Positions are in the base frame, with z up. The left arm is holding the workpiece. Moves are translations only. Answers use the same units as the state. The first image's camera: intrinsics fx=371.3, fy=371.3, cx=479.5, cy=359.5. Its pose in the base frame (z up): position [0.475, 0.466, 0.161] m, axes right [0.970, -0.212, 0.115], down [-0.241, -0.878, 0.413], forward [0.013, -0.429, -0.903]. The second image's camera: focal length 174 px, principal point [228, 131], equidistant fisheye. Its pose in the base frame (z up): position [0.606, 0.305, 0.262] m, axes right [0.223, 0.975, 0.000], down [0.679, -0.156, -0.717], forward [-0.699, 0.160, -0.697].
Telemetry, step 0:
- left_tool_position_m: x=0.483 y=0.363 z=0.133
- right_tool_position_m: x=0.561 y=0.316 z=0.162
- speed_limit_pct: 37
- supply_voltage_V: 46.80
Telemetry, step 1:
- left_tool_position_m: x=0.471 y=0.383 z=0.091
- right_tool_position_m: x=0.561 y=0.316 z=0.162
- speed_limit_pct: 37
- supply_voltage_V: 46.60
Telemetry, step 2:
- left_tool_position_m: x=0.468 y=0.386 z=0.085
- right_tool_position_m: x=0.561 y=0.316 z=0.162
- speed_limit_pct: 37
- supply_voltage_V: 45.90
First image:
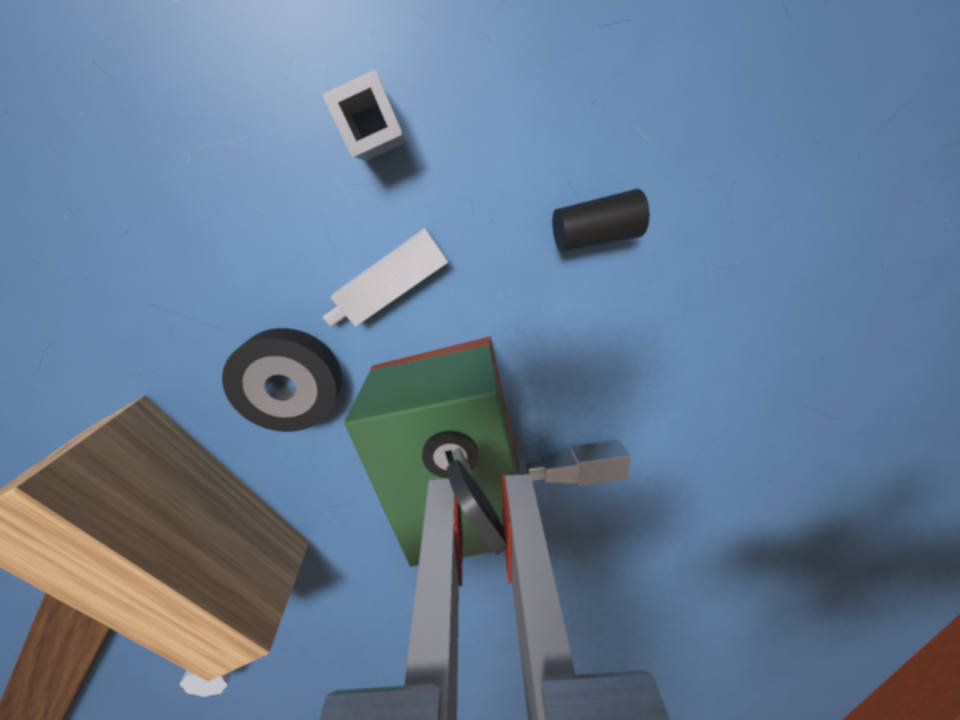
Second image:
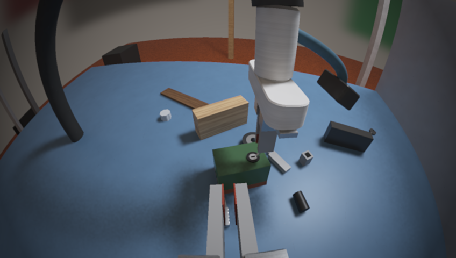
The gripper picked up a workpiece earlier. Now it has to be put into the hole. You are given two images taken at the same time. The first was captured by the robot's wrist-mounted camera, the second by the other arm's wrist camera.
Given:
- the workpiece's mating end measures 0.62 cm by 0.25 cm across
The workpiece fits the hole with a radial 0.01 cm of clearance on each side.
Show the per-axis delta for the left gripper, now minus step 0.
x=-0.015 y=0.023 z=-0.048
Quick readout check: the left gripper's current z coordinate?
0.085
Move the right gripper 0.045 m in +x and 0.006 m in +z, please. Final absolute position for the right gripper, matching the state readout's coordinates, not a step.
x=0.606 y=0.316 z=0.168
